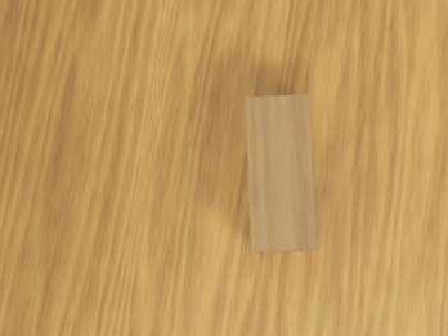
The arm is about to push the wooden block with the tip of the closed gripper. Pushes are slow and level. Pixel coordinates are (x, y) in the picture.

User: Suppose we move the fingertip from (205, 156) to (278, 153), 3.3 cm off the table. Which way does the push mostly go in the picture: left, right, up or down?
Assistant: right

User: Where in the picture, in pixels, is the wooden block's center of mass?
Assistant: (280, 177)

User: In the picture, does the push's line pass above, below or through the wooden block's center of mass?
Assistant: Above it

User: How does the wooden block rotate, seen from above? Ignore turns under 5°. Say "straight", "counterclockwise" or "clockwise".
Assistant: clockwise
